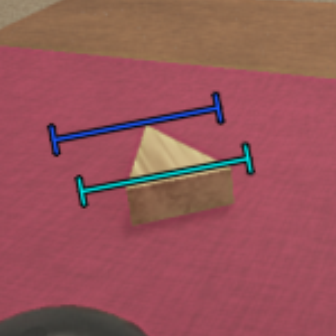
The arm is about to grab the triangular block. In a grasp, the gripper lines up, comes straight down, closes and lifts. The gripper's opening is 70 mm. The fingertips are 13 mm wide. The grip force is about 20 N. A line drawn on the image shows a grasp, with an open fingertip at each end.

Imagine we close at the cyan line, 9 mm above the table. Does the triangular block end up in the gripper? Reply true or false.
true
